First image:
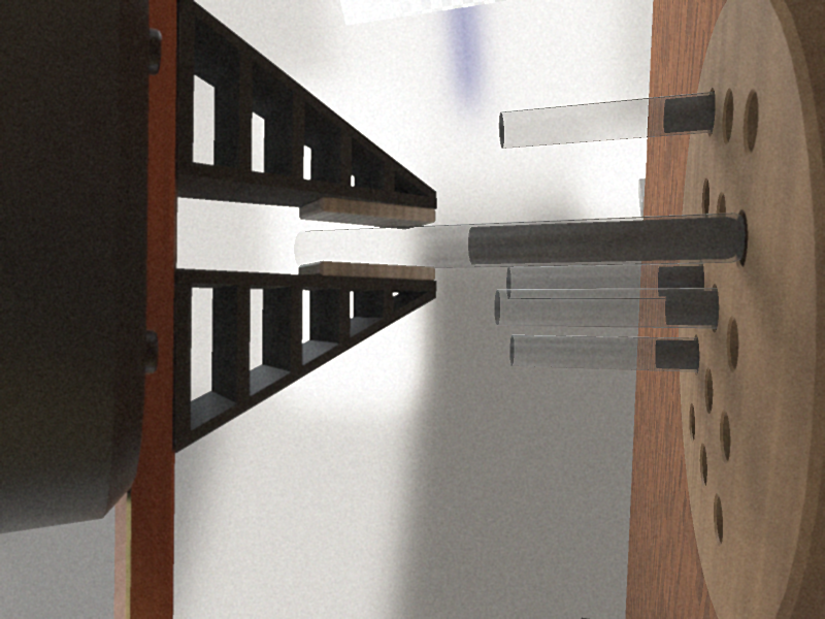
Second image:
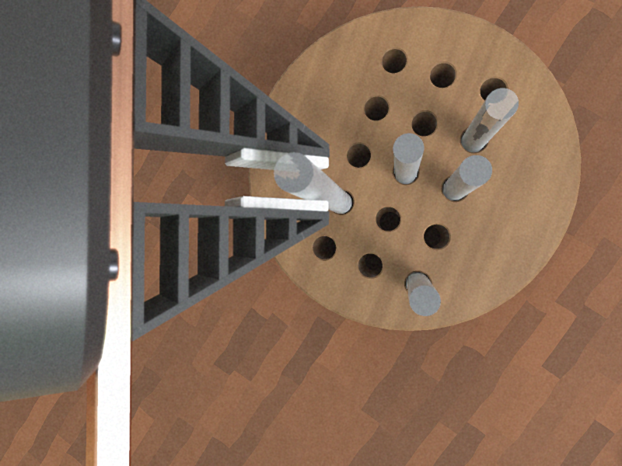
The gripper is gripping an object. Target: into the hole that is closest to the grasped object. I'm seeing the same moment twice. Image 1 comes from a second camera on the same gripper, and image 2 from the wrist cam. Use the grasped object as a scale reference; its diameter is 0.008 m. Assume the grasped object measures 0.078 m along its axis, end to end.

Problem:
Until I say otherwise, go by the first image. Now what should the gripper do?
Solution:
It's lined up and straight, so guide it straight in.
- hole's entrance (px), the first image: (740, 239)
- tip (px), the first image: (739, 237)
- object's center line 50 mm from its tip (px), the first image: (438, 246)
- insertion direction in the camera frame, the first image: [0.95, 0.00, -0.30]
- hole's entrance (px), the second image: (341, 201)
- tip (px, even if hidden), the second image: (341, 202)
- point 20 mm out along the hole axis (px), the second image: (333, 197)
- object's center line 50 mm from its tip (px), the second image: (317, 188)
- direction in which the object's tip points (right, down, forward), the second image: [0.19, 0.01, 0.98]
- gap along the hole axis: 0.2 mm
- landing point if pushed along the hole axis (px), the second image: (341, 202)
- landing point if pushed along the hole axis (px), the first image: (740, 237)
